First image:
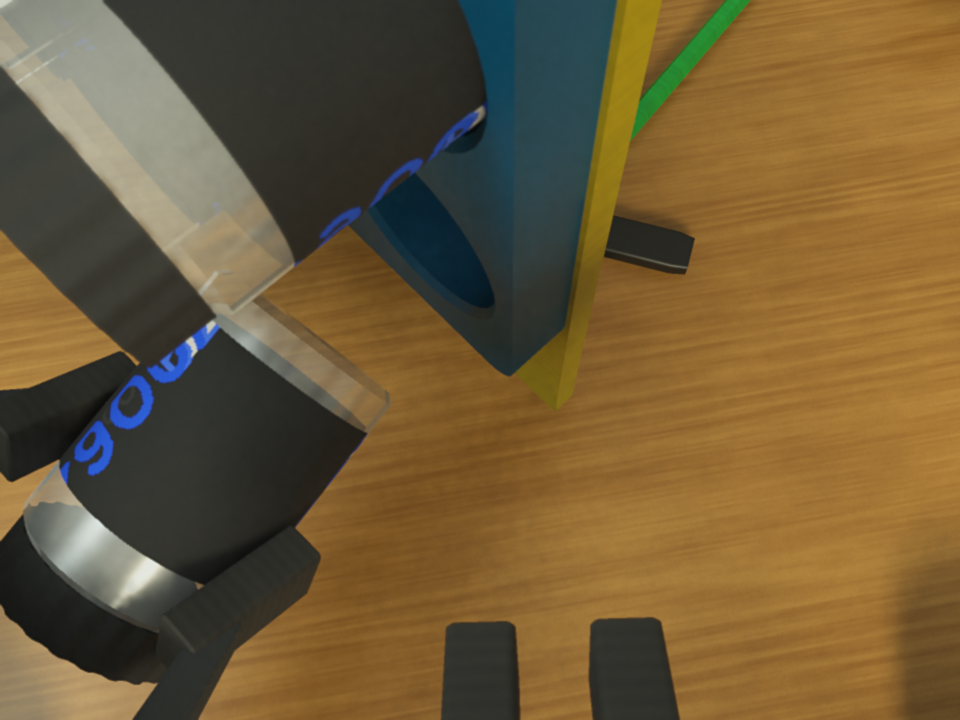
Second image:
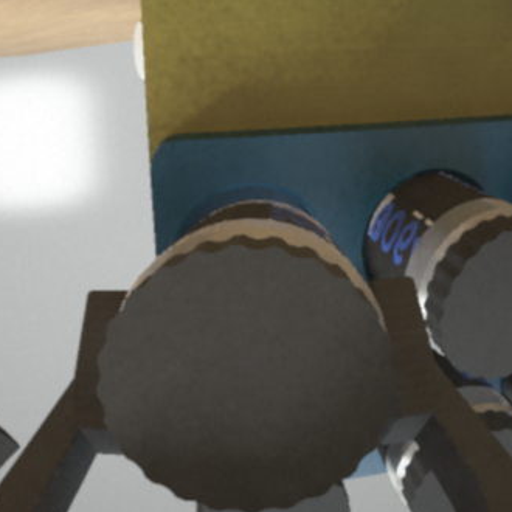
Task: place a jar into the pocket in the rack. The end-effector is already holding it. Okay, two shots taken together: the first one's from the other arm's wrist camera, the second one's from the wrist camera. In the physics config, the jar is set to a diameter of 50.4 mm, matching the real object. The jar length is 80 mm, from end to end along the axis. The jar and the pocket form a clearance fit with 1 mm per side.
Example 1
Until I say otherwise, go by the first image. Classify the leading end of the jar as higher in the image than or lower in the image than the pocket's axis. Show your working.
Leading end at (311, 332), pocket at (414, 228)
Gap along the axis ≈ 34.3 mm
Pushed straight in, it lands at (420, 242)
Its miss has a component of 15.3 px toward the bottom of the picture
Scale that way ≈ 4.2 px/mm
Offset = 15.3 / 4.2 = 3.6 mm
Answer: lower

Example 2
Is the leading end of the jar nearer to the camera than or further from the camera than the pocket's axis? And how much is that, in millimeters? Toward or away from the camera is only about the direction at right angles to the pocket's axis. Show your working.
The first image: leading end at (311, 332), pocket at (414, 228)
The second image: leading end at (258, 284), pocket at (251, 259)
Let g be the gap along the axis, d the offset away from the first image's camera, and s the offset downward in the first image
s ≈ 3.6 mm
In the first image it looks 34.0 mm out along the axis: 0.96 g + 0.27 d = 34.0
In the second image it looks 7.7 mm out along the axis: 0.36 g - 0.7 d - 0.62 s = 7.7
Solving: g = 34.4 mm, d = 3.5 mm
Answer: further, 3.5 mm

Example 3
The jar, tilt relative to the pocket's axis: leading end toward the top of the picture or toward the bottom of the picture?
up
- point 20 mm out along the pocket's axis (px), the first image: (350, 280)
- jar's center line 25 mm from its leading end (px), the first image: (243, 417)
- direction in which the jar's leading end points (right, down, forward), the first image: [0.61, -0.79, 0.09]
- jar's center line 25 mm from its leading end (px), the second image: (255, 305)
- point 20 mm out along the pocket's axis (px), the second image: (258, 280)
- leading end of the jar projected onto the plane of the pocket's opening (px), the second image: (247, 246)

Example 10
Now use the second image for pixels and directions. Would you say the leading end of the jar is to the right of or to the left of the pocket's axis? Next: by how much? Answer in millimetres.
left, 0.4 mm
